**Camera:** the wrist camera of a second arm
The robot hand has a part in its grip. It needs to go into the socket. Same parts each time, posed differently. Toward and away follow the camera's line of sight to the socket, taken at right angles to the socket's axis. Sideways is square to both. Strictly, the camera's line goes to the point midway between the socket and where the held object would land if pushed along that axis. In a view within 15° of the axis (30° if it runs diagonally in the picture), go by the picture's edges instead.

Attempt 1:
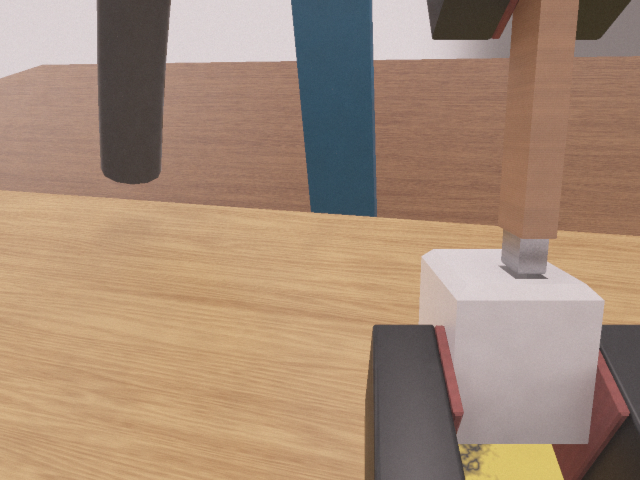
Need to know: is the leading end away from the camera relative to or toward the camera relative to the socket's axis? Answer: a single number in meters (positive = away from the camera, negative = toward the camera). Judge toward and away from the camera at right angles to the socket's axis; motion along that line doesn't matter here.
0.0000

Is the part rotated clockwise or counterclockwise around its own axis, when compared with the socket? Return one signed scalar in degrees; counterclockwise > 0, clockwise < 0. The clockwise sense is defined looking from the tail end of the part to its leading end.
0

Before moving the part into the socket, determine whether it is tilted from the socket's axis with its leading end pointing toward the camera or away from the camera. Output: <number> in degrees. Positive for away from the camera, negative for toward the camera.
0

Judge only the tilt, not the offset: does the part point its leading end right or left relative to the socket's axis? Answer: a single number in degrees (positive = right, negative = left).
0
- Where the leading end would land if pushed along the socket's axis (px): (522, 271)

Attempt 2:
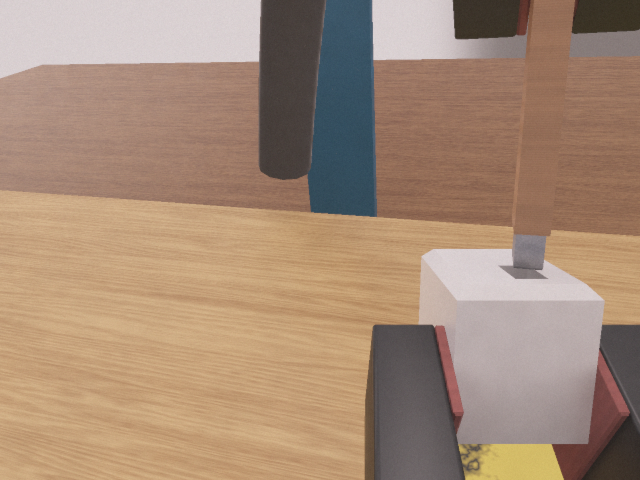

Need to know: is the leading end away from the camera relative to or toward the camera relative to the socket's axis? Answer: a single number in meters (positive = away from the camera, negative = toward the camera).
0.0015

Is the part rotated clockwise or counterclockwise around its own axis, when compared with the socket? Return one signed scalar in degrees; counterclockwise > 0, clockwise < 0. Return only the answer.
-18

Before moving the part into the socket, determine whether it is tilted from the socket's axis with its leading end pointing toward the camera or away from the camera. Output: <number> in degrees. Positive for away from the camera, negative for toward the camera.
2

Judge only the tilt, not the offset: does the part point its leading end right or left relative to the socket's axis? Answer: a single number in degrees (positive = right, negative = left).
-1
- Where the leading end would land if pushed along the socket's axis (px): (525, 269)

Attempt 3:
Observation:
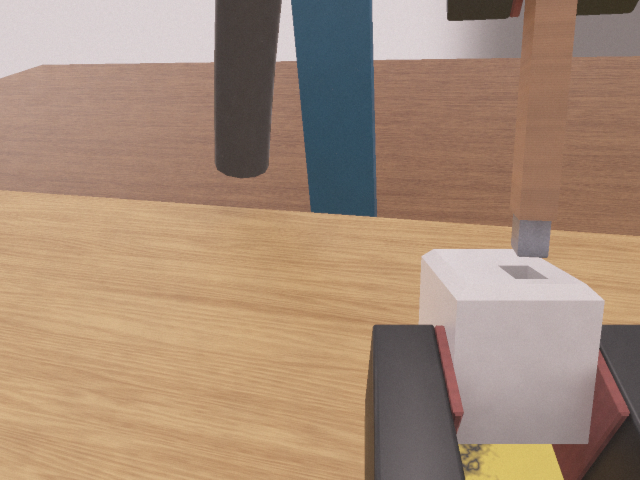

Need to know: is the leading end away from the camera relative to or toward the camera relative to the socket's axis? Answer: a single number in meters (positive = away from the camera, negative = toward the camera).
-0.0018

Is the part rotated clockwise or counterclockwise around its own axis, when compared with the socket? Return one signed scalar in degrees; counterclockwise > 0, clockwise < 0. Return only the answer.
-13

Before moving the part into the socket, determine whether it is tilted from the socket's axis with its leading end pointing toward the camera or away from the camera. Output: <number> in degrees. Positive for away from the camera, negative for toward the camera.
0

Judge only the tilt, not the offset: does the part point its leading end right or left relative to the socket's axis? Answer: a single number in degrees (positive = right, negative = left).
0
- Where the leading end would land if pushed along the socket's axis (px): (526, 275)

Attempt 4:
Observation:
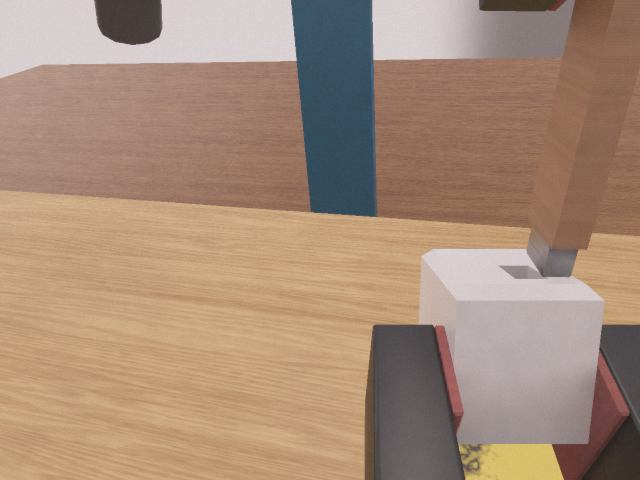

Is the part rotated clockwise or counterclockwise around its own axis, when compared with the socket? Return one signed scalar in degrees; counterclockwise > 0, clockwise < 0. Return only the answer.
-1

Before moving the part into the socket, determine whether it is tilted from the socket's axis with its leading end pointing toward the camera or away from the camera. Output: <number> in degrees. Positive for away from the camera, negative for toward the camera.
15

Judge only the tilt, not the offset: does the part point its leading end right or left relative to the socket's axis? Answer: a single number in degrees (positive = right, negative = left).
-7
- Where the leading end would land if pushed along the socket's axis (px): (546, 272)

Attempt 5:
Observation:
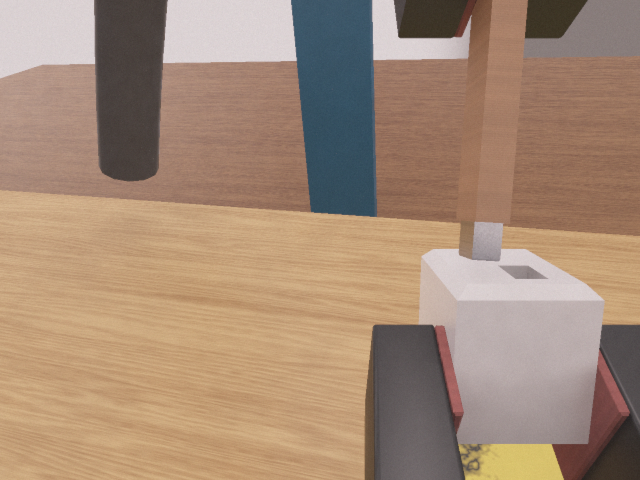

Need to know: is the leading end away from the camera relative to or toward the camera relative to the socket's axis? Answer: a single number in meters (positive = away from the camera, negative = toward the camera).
-0.0026

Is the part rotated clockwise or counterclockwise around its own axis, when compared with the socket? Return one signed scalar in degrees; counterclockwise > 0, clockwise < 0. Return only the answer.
0

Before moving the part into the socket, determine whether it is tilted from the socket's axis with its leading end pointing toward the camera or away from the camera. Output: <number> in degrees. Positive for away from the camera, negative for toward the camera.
-9

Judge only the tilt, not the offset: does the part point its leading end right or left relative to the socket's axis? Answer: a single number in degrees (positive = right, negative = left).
0
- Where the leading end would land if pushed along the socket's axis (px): (477, 272)

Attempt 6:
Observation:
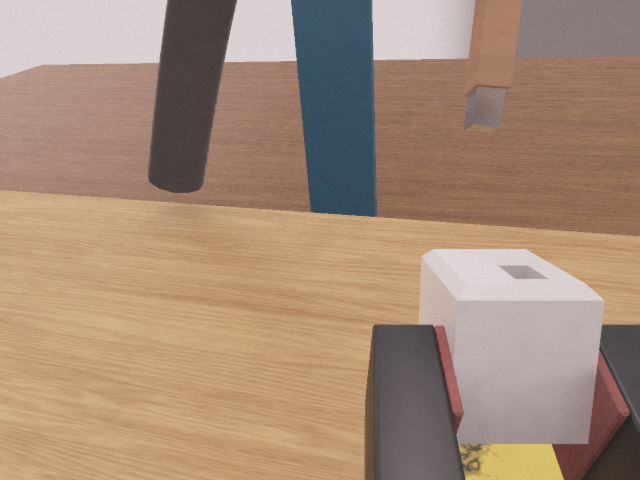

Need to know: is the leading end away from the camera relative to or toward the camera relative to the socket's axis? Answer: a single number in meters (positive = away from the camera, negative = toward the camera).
0.0034

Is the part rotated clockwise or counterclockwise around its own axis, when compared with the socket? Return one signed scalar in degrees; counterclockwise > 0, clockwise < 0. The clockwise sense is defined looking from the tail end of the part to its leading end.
-6

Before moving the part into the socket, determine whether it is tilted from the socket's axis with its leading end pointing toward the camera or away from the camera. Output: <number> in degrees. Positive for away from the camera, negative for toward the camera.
-7

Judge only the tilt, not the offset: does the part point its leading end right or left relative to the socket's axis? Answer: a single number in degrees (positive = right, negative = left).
-3
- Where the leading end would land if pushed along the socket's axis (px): (473, 262)

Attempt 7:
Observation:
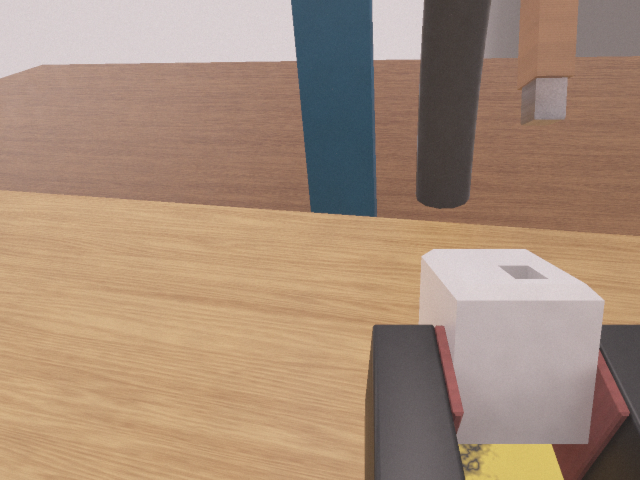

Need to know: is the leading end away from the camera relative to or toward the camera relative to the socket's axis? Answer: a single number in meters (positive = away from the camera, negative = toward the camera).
0.0009

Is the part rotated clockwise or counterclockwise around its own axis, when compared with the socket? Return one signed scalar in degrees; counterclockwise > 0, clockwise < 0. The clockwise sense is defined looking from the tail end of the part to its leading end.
-6

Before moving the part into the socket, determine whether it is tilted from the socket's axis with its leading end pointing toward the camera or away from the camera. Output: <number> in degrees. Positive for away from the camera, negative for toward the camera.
-6

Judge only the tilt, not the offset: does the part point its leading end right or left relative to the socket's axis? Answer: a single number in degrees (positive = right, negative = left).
2
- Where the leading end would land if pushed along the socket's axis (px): (529, 271)

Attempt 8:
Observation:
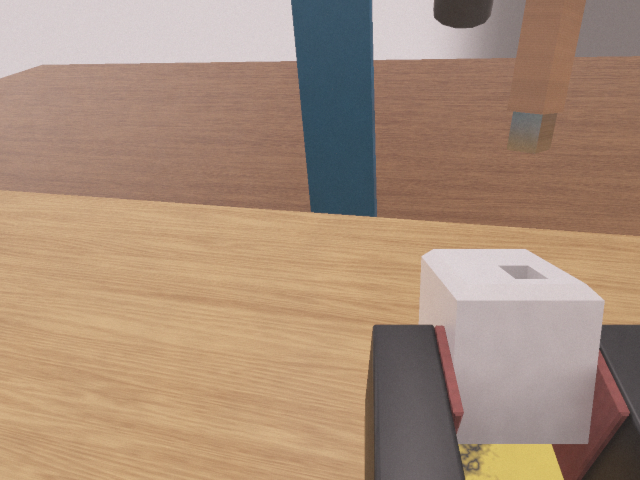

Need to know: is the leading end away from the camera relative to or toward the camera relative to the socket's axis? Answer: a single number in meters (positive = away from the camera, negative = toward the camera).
0.0017

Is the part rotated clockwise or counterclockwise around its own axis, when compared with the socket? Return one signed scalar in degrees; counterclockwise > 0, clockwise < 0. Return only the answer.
-38

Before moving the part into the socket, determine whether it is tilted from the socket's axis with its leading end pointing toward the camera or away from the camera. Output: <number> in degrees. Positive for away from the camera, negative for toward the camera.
5

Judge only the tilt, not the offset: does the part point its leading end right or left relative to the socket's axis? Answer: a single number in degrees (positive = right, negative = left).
-6
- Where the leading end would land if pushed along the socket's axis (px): (519, 269)
